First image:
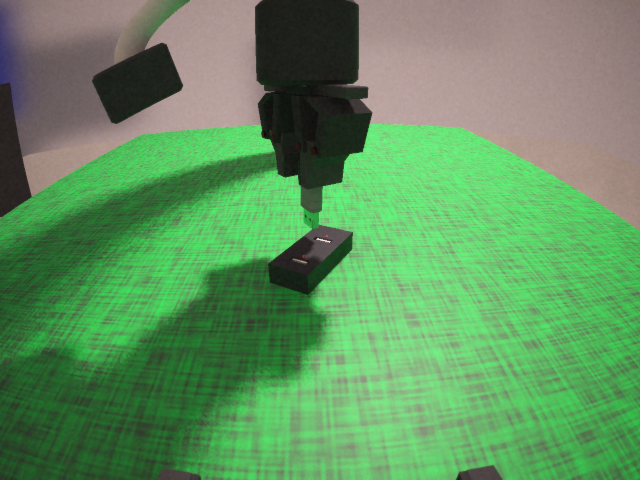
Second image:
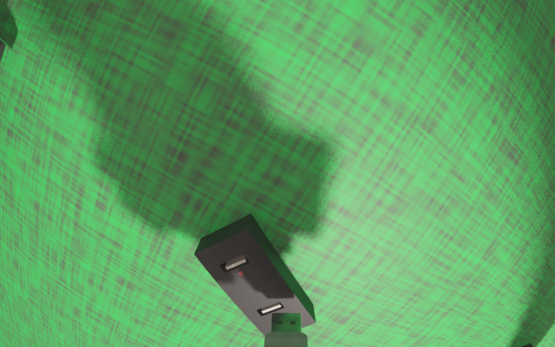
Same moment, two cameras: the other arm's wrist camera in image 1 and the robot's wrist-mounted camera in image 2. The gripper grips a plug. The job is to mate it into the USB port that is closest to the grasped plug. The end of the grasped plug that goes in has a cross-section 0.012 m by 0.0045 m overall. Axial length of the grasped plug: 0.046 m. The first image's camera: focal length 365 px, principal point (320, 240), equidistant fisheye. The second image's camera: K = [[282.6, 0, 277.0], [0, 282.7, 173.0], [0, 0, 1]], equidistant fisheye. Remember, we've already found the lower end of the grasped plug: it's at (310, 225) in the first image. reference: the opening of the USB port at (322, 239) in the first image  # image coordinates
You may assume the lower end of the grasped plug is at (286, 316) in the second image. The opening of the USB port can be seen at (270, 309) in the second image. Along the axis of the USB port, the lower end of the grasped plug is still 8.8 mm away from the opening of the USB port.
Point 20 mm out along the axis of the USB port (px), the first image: (322, 211)
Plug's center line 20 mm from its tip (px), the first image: (311, 196)
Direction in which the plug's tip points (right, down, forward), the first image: [-0.03, 0.88, 0.47]
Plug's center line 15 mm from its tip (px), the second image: (285, 343)
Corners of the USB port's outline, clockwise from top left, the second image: (256, 310), (279, 301), (284, 307), (261, 316)
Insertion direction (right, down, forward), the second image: [0.00, -0.31, 0.95]
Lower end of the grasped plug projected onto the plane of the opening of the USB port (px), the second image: (285, 302)
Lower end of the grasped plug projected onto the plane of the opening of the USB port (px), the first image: (311, 237)

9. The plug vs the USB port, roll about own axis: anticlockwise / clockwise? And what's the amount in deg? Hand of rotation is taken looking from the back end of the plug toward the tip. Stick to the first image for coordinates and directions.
Clockwise, 29.0 deg

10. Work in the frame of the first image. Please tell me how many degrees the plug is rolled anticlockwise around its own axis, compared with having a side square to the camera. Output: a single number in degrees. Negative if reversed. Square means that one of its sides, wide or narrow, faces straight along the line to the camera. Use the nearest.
+31.7

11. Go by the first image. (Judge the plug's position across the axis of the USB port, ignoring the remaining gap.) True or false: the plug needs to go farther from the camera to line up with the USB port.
False

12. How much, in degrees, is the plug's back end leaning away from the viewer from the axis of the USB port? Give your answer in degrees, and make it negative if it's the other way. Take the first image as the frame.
-0.9

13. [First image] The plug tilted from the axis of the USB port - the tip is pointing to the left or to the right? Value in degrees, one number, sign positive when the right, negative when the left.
-1.9

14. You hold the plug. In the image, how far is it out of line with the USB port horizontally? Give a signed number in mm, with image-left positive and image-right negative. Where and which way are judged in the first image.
+7.6 mm

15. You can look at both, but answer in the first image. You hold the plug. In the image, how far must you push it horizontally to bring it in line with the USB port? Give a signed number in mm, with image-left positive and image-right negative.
-7.6 mm
